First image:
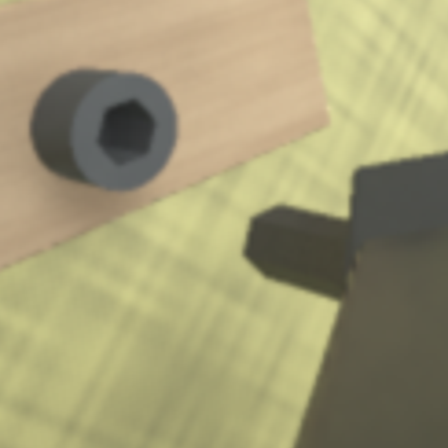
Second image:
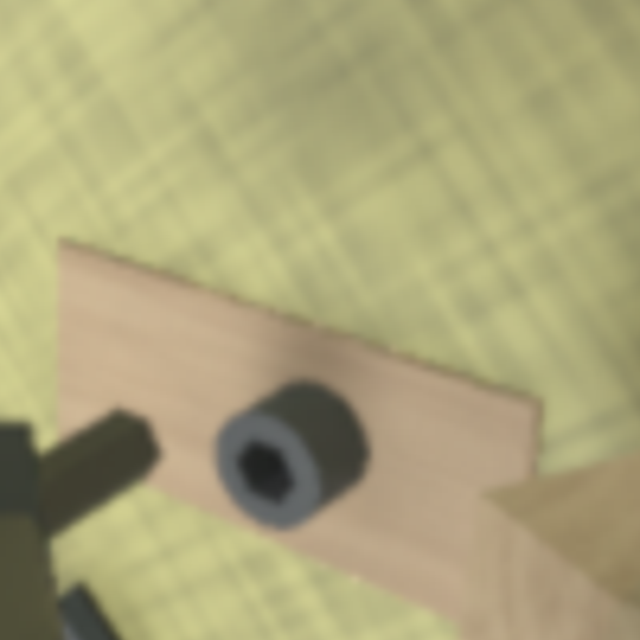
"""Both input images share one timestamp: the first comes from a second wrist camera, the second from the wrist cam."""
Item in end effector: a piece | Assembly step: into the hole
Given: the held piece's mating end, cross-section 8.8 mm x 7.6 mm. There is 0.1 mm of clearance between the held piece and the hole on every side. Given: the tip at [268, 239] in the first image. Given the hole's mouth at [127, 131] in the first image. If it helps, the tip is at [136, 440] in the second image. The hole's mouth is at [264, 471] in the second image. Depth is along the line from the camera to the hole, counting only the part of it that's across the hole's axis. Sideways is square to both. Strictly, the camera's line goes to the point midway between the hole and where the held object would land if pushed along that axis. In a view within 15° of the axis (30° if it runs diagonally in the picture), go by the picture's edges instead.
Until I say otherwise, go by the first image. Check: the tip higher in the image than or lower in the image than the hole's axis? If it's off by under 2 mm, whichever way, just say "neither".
Lower

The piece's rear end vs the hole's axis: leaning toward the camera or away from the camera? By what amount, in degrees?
Toward, 1°

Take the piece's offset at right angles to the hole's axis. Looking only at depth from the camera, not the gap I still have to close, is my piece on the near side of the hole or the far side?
It's on the far side.

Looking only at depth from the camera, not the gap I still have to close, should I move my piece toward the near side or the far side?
Toward the near side.

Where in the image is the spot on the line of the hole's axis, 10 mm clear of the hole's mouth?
[169, 139]

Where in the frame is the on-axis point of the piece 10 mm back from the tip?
[323, 254]

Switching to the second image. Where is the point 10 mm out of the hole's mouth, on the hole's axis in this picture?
[216, 503]

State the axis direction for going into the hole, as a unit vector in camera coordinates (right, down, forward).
[0.70, -0.25, 0.67]

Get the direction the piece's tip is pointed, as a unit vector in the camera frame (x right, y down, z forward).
[0.69, -0.26, 0.67]

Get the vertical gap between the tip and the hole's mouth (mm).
22.0 mm

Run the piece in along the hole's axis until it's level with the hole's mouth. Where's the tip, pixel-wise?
[247, 373]

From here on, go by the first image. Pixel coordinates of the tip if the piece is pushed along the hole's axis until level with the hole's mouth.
[166, 211]

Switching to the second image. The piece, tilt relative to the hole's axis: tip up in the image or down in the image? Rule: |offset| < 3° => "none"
none
